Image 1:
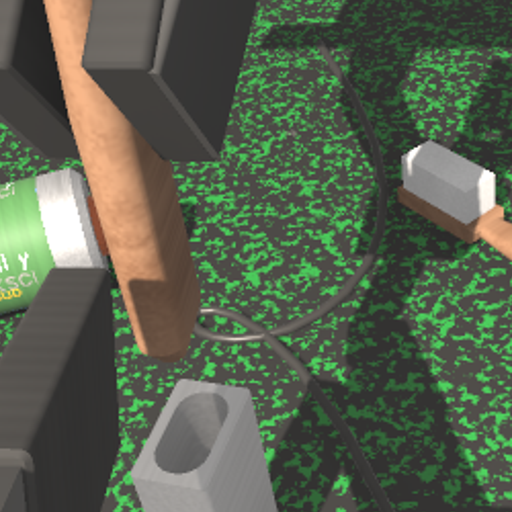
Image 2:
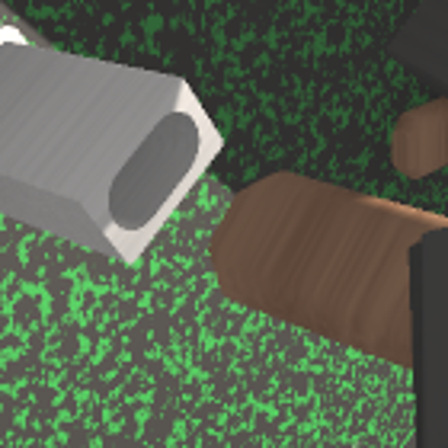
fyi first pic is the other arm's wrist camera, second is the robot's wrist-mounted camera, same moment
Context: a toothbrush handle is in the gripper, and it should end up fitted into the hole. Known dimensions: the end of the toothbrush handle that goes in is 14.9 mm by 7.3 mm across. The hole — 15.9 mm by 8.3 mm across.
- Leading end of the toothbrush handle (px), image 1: [175, 340]
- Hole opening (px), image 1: [191, 431]
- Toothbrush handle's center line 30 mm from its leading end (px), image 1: [126, 156]
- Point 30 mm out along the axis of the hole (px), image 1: [146, 276]
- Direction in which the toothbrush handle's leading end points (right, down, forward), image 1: [0.14, 0.72, 0.68]
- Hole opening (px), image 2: [155, 170]
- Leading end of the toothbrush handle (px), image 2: [233, 226]
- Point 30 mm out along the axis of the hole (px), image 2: [356, 229]
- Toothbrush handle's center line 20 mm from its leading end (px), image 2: [380, 276]
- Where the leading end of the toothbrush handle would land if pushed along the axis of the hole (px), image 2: [140, 196]
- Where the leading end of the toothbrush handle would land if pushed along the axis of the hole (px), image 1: [196, 413]
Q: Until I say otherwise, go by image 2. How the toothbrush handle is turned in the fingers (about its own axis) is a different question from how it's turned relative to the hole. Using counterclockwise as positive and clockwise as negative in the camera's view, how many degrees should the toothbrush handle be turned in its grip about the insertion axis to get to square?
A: -6°
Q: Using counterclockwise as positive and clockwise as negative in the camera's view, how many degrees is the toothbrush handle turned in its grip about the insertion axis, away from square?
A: +6°
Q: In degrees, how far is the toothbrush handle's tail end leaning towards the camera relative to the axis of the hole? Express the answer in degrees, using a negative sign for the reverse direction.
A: 1
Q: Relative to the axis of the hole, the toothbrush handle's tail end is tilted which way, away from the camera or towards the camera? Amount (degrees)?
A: Towards, 1 degree
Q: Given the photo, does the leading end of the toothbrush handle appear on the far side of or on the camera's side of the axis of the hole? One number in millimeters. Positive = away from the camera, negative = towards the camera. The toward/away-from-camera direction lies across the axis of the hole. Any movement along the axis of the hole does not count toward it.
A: -1.1
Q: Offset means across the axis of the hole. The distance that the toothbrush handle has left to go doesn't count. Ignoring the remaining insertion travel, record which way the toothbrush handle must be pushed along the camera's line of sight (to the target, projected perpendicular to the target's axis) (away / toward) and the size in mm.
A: Away, 1.1 mm
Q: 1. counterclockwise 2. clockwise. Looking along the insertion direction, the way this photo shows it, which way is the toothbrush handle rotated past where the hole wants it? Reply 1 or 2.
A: 1
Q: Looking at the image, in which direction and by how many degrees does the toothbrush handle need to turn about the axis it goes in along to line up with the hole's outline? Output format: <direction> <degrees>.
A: clockwise 10
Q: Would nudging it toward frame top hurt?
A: No
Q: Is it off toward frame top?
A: No
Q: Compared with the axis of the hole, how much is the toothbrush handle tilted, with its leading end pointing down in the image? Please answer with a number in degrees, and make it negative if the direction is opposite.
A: -1
